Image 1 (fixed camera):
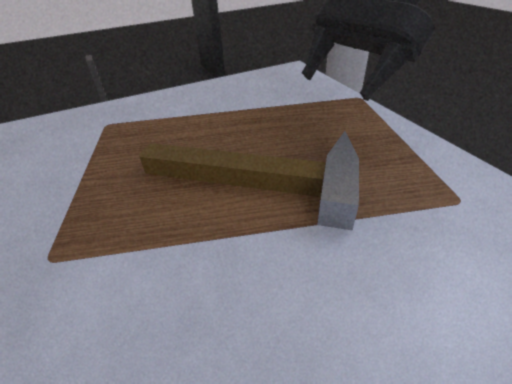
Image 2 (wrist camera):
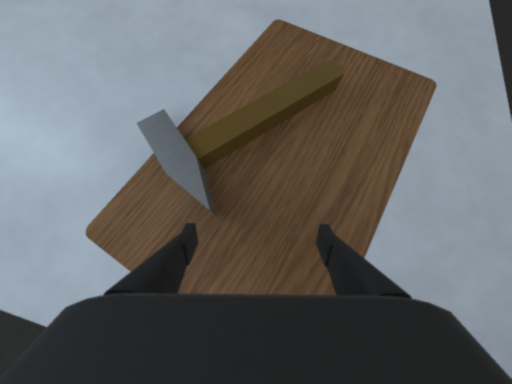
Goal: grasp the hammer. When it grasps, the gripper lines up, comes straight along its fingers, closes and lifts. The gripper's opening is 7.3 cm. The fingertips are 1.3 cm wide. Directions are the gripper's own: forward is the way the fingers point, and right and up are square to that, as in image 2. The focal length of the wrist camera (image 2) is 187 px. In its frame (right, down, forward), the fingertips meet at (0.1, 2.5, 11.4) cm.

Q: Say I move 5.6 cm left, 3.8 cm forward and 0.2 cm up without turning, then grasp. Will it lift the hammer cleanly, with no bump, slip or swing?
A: No
